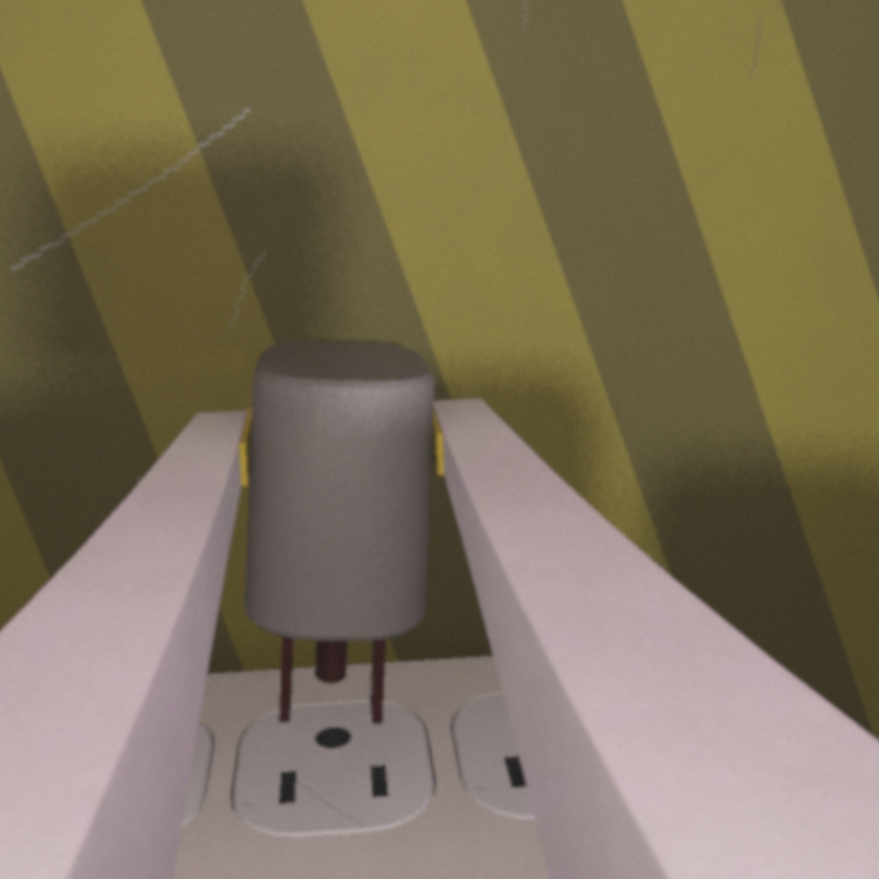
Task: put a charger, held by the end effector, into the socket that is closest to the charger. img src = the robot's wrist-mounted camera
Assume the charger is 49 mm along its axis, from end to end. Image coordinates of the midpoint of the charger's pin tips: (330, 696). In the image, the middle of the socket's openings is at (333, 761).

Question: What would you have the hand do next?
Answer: Swing the charger's back end 5° to the left and 5° toward the viewer, pivoting on its tip. Shift the charger 1.4 mm toward the viewer. Then push it straight in.
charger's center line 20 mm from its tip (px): (336, 558)
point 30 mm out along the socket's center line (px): (324, 560)
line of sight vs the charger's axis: 65°
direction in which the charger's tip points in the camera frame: [-0.04, 1.00, 0.00]
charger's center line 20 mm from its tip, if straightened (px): (324, 562)
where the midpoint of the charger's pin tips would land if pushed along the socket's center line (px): (333, 755)
